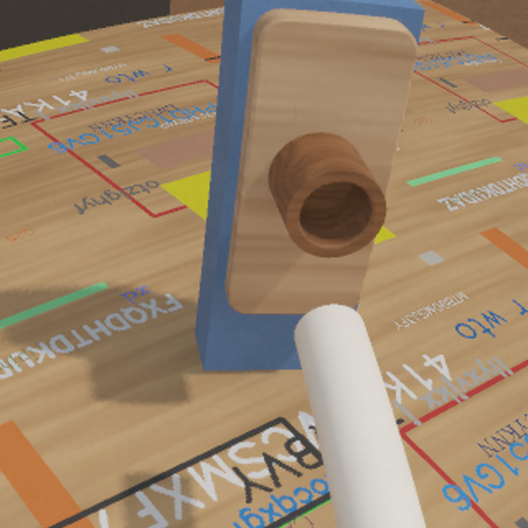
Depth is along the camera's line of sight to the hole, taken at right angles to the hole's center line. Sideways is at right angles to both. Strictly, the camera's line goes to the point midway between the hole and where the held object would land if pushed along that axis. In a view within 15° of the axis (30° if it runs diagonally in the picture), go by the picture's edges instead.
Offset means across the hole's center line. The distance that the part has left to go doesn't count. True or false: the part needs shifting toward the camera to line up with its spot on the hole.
True
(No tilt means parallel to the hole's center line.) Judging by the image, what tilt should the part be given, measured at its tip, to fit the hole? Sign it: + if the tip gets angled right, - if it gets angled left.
-3°
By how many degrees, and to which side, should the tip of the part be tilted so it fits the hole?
3° to the left
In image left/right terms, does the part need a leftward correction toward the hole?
No
